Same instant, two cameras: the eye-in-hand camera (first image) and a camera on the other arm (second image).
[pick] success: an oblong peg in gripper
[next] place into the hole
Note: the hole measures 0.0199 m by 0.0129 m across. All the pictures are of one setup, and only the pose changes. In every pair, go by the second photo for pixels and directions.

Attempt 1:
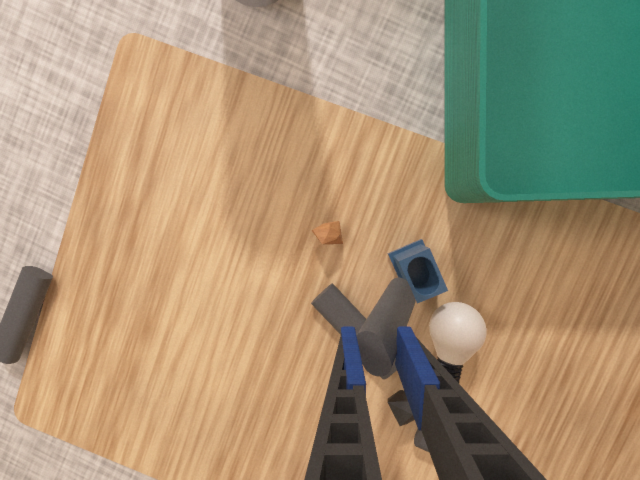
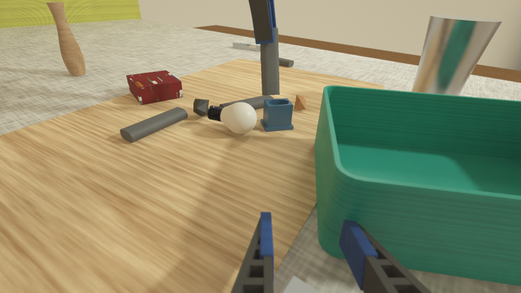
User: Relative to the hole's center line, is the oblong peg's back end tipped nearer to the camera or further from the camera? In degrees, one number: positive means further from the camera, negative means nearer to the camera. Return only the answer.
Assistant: 19
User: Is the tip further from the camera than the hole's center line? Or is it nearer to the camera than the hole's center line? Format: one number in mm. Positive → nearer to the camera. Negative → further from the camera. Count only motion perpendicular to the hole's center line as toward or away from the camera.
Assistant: -11.8
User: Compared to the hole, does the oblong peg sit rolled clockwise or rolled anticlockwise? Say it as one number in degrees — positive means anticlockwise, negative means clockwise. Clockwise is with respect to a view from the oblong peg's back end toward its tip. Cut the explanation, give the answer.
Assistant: 0
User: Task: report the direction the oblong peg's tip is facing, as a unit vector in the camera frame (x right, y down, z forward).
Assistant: [0.04, 0.98, 0.21]

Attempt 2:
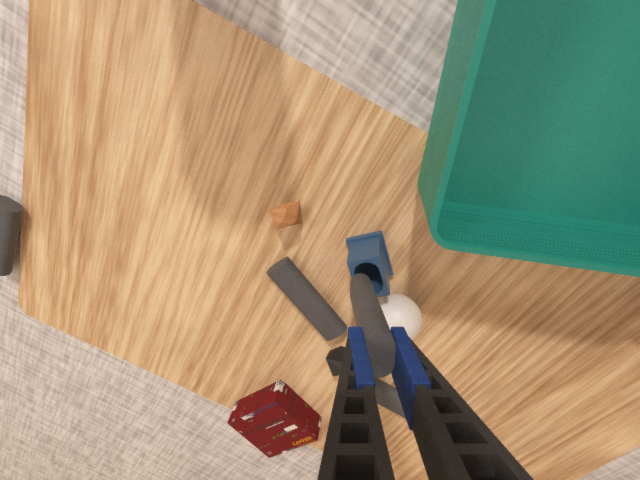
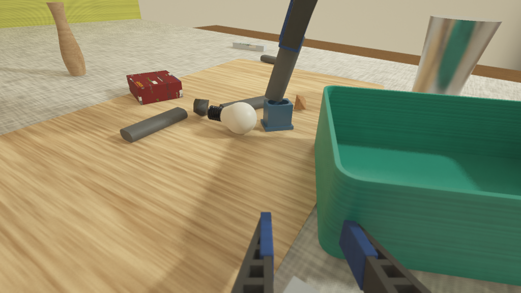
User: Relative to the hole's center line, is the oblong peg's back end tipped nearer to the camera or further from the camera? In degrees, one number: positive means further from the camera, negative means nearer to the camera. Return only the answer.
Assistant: -9
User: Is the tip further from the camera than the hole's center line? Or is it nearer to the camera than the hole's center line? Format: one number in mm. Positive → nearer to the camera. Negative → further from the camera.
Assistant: -4.0
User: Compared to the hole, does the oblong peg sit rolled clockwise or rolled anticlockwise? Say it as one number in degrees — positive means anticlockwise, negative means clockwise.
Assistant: -17
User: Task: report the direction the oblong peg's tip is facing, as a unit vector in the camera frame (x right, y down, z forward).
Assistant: [-0.26, 0.72, 0.64]

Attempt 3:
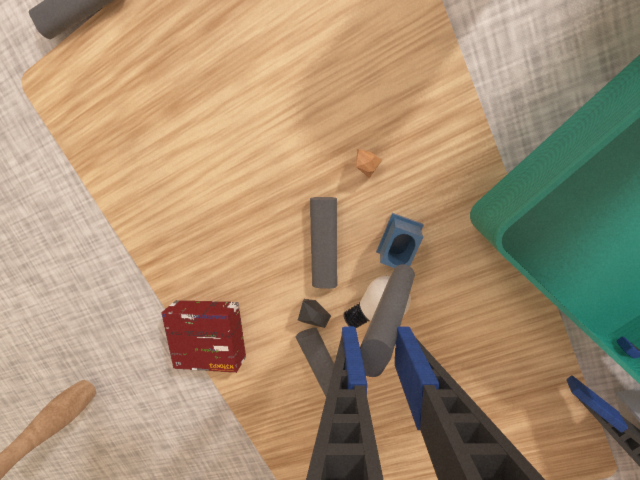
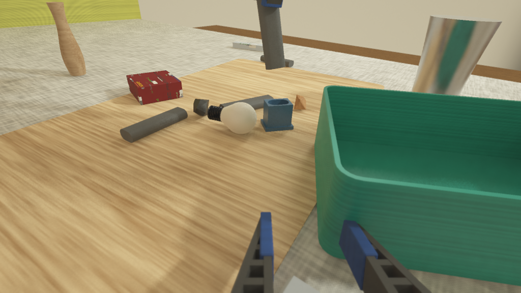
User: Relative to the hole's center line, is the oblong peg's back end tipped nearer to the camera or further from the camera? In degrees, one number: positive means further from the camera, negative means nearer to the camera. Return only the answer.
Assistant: 7
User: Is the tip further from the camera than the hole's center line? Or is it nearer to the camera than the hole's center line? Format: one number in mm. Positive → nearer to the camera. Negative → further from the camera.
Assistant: 1.2
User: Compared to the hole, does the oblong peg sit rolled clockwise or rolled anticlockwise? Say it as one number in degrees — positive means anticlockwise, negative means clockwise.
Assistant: -3
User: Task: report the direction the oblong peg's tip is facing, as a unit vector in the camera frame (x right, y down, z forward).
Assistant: [0.14, 0.91, 0.40]

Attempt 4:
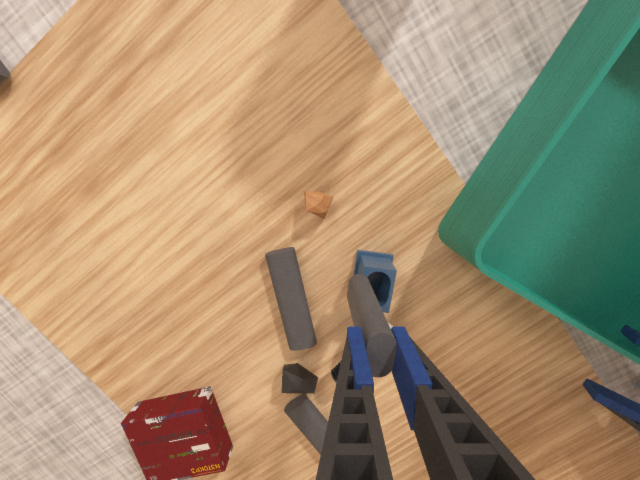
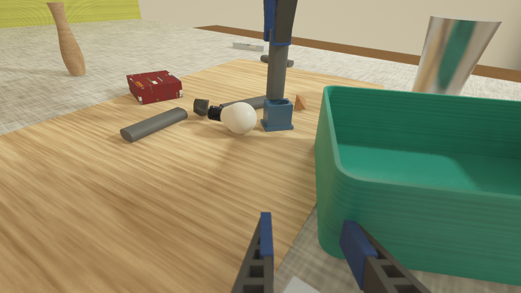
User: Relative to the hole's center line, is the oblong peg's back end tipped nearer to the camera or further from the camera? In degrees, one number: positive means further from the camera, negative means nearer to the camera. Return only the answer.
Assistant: -3
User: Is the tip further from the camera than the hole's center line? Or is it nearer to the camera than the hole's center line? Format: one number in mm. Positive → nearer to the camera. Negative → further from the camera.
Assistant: -9.2
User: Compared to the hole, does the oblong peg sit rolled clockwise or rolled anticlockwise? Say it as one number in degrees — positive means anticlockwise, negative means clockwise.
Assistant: 1
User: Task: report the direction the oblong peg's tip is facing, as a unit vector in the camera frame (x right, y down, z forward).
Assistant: [-0.05, 0.82, 0.56]

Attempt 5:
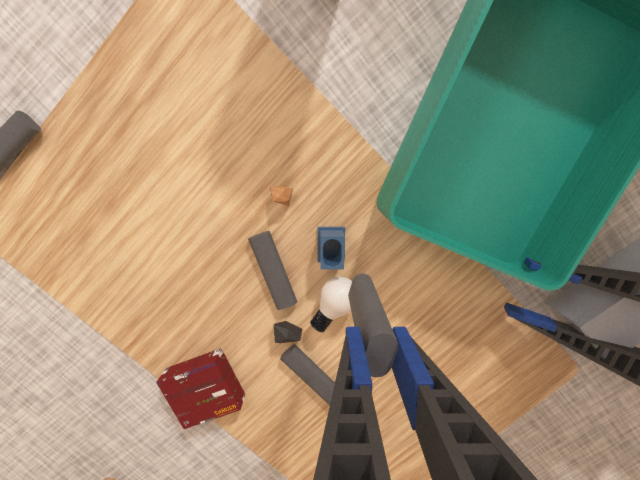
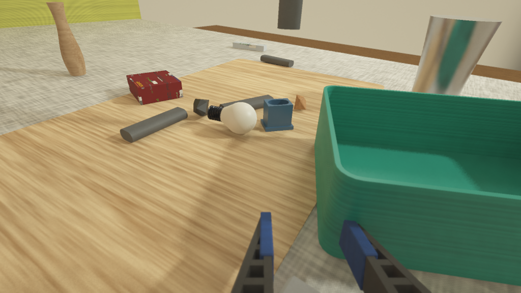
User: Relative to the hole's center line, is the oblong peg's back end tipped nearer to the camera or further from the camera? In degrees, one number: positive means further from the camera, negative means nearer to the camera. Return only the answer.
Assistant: 0
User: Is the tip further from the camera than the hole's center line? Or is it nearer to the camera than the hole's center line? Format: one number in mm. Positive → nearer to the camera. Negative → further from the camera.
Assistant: 11.5
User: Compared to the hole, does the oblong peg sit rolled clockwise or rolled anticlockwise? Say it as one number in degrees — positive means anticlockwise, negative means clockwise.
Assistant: -15
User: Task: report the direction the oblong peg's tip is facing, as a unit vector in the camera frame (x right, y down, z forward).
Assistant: [-0.04, 0.85, 0.52]

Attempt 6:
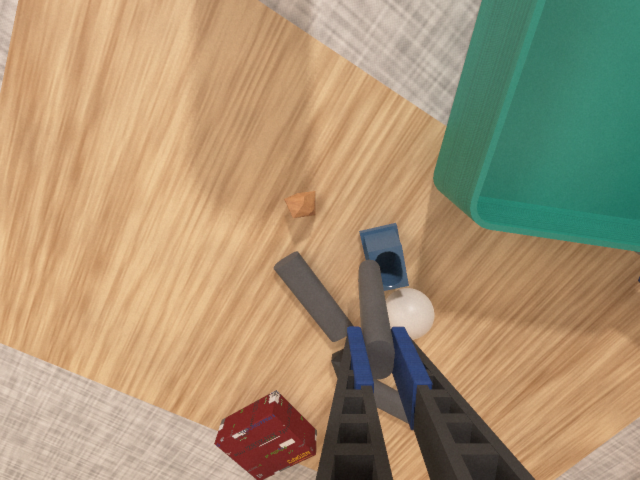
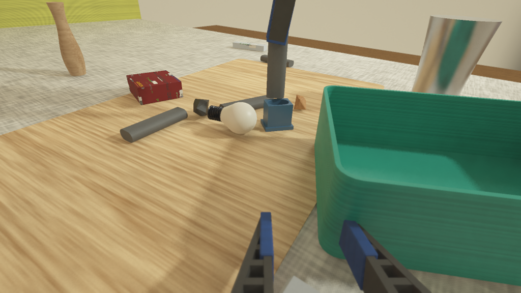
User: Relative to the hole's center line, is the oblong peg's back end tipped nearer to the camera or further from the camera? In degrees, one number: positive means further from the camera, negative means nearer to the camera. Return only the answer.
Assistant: 3
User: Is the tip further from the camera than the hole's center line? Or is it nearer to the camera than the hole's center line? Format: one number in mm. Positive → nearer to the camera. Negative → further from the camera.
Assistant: -10.0
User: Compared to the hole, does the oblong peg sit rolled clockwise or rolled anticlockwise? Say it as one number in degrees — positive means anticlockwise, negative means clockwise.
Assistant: -14
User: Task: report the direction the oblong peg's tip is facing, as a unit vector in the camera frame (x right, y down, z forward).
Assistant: [-0.03, 0.88, 0.48]
